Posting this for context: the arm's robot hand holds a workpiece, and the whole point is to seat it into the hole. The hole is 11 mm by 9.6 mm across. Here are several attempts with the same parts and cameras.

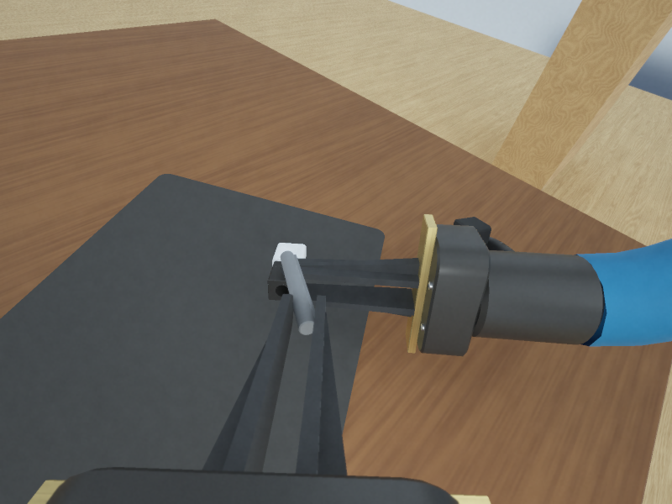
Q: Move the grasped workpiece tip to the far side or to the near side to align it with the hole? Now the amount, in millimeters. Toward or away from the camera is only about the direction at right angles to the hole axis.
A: far side, 31.5 mm
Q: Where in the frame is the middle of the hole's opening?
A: [282, 291]
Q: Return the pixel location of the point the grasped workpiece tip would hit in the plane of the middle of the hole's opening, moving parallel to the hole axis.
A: [288, 251]

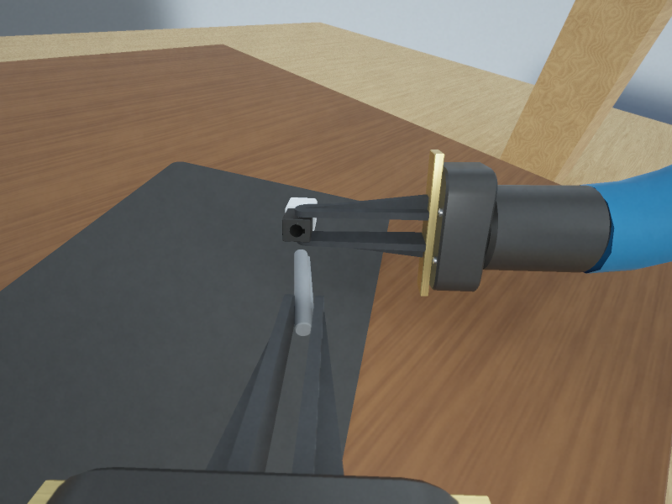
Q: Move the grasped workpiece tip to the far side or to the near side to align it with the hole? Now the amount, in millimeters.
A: near side, 2.0 mm
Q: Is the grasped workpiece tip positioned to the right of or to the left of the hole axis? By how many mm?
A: right, 7.2 mm
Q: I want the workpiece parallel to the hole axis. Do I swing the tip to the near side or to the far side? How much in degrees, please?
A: far side, 4°
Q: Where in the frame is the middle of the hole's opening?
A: [296, 230]
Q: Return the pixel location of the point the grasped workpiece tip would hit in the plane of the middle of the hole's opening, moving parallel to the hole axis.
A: [305, 236]

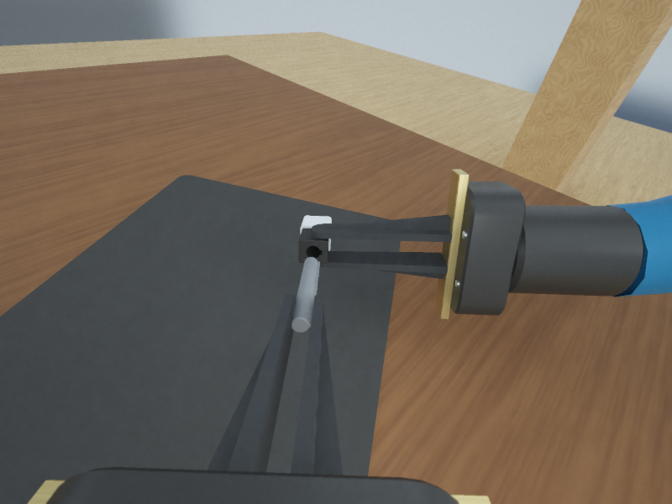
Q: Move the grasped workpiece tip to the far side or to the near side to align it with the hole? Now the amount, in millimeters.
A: 0.0 mm
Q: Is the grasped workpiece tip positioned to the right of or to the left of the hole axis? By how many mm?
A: 0.0 mm
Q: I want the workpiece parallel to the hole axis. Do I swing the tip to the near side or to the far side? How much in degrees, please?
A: 0°
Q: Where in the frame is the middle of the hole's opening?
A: [313, 252]
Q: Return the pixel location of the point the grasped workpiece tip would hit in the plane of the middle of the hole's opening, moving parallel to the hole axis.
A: [313, 252]
